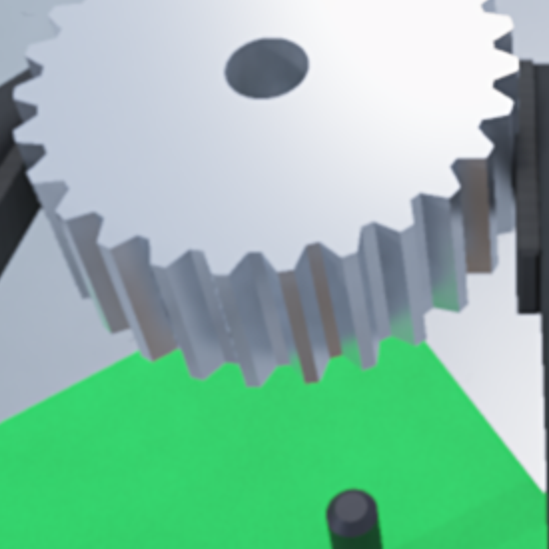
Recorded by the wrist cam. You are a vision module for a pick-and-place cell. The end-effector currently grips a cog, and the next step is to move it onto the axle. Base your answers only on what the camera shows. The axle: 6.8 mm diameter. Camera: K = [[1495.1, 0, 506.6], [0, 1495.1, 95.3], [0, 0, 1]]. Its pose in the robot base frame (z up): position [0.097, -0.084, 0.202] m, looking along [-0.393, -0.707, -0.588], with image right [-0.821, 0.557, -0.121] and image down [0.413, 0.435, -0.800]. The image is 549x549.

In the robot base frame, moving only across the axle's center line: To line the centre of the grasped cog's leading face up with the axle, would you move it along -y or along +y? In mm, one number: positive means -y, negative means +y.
-1
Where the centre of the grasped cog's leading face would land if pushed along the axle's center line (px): (343, 502)
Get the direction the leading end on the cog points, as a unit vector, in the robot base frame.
[-0.04, -0.22, -0.97]
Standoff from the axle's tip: 62 mm
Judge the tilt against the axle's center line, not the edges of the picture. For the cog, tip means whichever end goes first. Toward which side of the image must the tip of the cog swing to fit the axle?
Left
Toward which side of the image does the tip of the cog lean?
Right
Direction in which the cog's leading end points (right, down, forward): [0.03, 0.66, 0.75]
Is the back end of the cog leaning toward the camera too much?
Yes
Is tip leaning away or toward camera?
away
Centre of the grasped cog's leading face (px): (293, 187)
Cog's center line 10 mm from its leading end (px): (278, 119)
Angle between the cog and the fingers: 66°
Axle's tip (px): (351, 507)
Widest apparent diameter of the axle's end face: 32 px
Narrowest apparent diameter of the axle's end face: 28 px
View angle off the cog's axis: 39°
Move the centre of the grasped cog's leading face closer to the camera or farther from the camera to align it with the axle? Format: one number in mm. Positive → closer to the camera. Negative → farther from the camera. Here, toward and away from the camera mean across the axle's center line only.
+1
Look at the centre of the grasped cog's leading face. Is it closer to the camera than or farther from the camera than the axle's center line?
Farther
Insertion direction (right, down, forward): [0.00, 0.69, 0.72]
